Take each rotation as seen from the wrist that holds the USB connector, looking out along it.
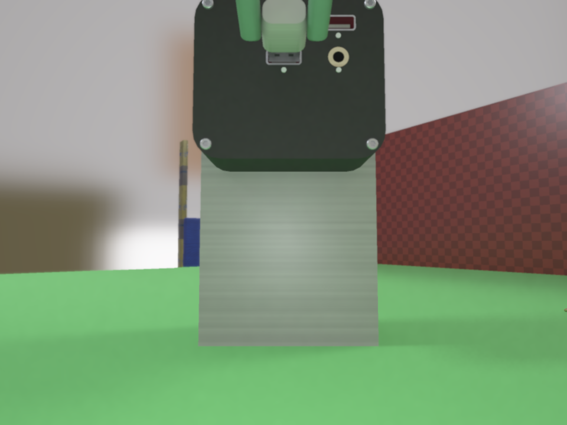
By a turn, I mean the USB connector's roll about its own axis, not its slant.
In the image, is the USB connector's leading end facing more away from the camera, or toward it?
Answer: Away
